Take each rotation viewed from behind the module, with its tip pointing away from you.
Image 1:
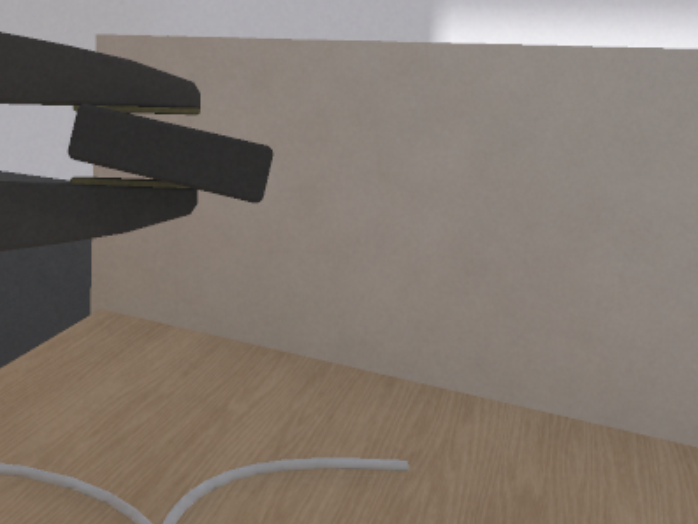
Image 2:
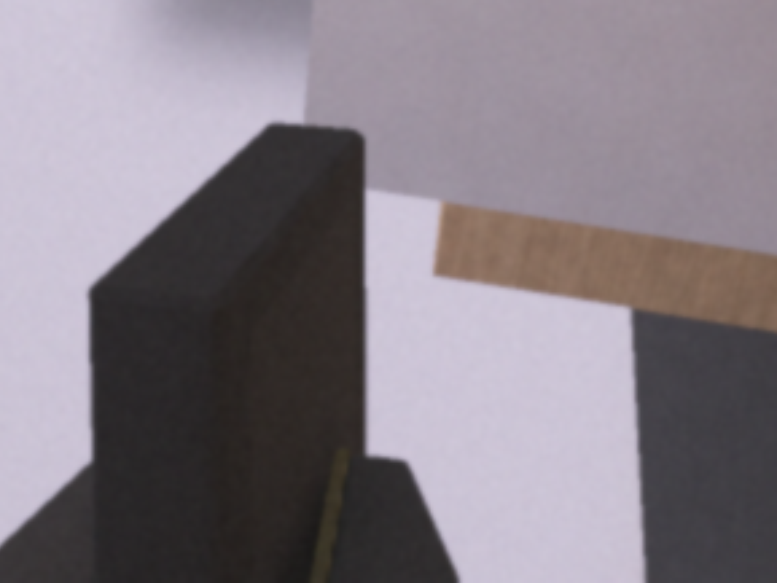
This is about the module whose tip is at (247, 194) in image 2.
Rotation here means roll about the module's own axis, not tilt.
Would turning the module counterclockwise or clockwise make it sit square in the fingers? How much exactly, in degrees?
11° clockwise

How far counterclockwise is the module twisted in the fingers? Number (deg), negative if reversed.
11
